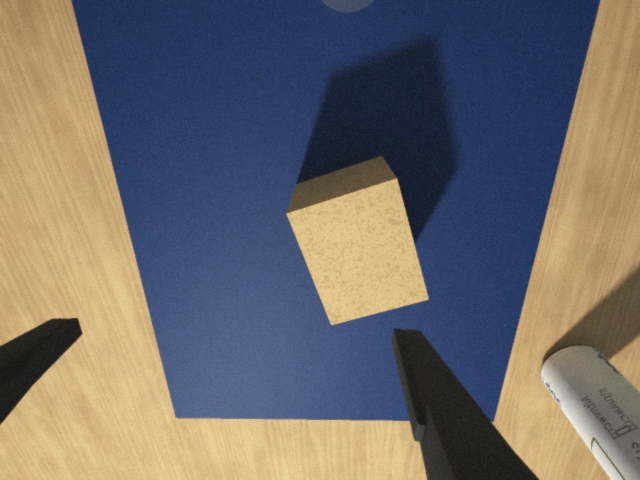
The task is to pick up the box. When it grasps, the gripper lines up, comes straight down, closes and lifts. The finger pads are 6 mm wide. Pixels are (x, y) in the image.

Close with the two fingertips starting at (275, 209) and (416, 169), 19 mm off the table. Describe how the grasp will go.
It's held firmly, and lifts cleanly.
